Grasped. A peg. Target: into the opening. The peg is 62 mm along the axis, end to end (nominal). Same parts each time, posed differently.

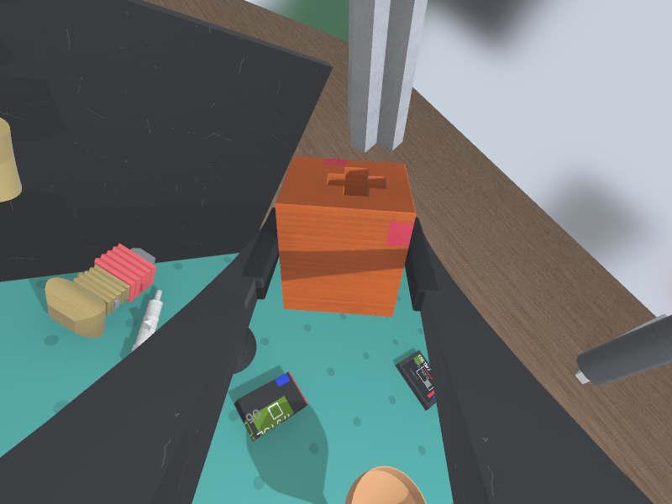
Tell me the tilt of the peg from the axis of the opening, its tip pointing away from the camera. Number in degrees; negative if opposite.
+16.5
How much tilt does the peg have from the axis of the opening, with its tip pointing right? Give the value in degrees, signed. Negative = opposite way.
+1.5
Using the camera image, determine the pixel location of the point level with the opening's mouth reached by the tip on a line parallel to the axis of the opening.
[369, 181]

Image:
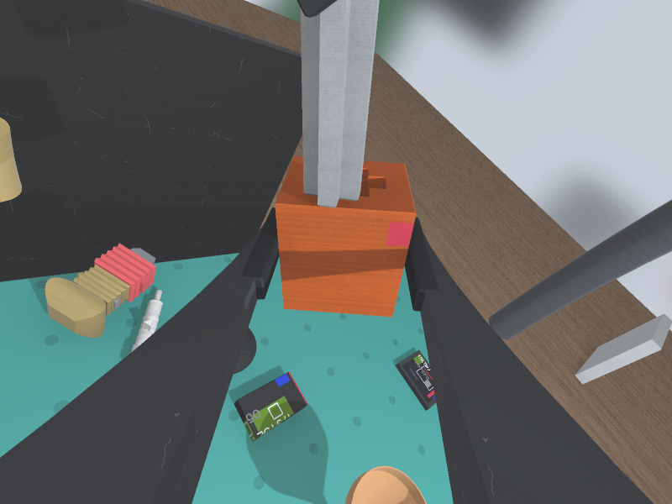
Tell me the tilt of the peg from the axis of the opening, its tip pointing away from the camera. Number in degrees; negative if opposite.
-1.6
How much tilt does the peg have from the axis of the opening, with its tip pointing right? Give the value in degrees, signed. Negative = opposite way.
0.0
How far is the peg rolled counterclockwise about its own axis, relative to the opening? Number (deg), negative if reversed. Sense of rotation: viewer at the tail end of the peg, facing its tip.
-7.1
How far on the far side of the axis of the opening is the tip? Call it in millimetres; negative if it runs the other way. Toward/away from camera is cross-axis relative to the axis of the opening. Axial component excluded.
-10.4
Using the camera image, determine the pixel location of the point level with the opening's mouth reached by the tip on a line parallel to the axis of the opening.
[332, 196]

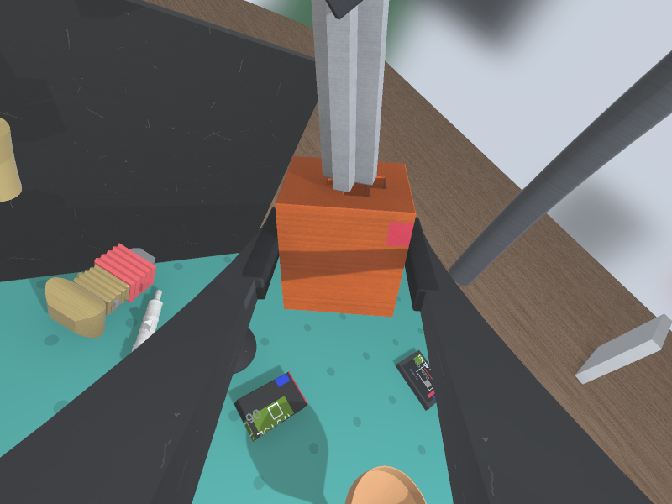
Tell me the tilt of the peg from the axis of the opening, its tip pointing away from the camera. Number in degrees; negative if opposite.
+7.1
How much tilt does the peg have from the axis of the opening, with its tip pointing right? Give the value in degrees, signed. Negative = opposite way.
+3.4
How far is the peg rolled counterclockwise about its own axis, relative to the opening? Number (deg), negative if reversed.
-16.0
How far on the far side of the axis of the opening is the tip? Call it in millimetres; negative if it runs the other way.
-1.6
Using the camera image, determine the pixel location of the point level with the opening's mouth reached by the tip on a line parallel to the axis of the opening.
[349, 182]

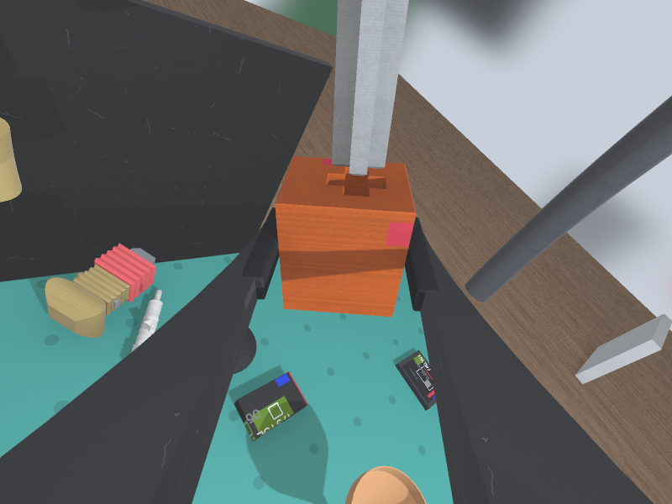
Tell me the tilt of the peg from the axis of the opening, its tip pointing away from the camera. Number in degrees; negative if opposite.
0.0
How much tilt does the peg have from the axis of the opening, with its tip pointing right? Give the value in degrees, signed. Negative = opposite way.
0.0
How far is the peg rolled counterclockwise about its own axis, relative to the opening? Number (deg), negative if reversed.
0.0
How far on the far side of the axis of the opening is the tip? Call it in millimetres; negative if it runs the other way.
0.0
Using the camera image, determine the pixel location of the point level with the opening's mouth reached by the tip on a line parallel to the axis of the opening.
[356, 180]

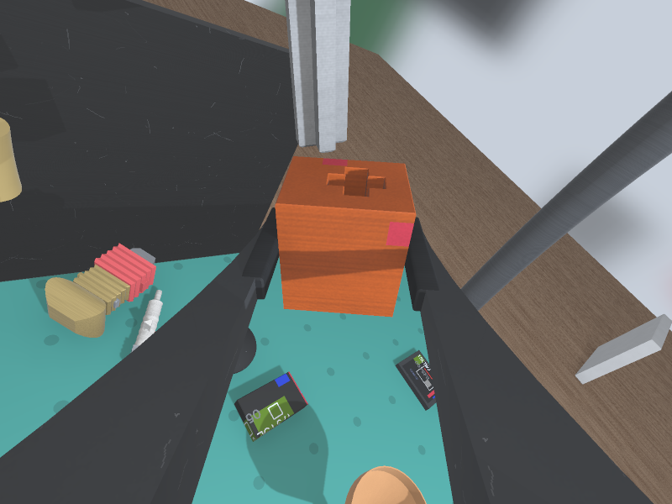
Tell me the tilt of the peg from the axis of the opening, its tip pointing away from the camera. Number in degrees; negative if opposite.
+4.5
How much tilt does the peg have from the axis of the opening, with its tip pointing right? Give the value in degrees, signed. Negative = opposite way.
+2.1
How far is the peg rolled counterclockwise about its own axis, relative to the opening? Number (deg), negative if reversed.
+19.2
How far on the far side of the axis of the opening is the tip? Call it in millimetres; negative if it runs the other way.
+12.0
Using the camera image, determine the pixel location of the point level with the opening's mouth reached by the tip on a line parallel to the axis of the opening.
[321, 162]
